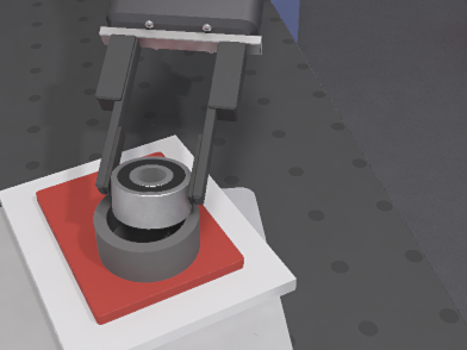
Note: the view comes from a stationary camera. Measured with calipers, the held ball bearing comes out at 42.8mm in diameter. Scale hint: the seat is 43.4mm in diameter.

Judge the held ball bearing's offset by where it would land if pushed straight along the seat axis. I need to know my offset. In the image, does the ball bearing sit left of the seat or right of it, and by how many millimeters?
Right of it, 3.4 mm

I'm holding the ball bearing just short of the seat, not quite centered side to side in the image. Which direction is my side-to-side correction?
Leftward.

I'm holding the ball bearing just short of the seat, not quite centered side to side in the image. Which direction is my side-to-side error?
Rightward.

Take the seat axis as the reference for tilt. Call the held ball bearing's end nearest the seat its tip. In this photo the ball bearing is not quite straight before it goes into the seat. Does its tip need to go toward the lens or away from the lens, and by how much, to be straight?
Away from the lens, 9°

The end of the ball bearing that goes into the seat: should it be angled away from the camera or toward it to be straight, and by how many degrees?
Away from the camera, 9°

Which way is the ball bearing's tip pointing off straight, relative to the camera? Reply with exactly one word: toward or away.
toward

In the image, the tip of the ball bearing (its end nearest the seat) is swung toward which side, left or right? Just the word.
left

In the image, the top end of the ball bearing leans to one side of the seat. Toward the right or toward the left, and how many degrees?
Toward the right, 3°
